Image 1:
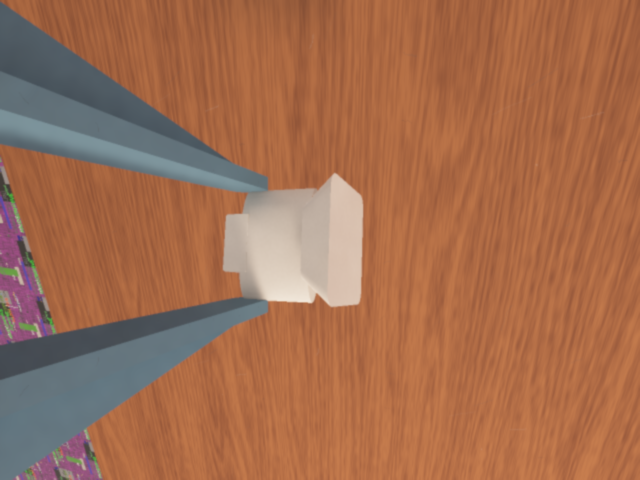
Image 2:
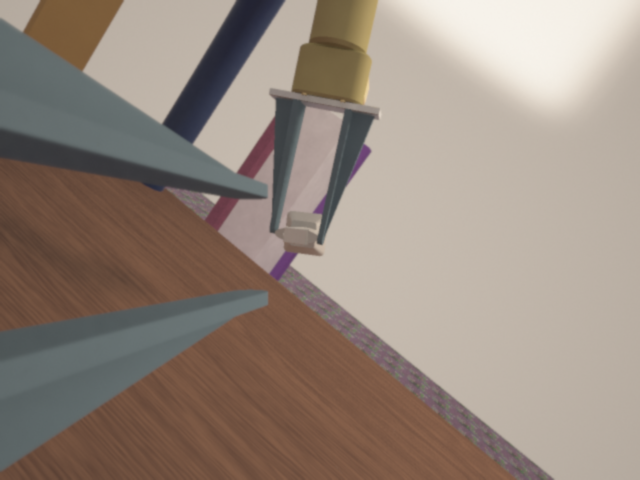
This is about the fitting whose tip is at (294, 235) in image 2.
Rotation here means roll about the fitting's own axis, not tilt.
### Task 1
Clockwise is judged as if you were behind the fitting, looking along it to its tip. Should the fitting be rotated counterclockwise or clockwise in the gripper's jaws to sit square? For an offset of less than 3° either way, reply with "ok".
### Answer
Counterclockwise

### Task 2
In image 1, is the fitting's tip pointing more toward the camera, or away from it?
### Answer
Away

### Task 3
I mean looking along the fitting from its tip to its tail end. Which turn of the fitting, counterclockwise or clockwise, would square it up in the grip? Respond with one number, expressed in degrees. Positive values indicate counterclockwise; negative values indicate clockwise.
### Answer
-6.1
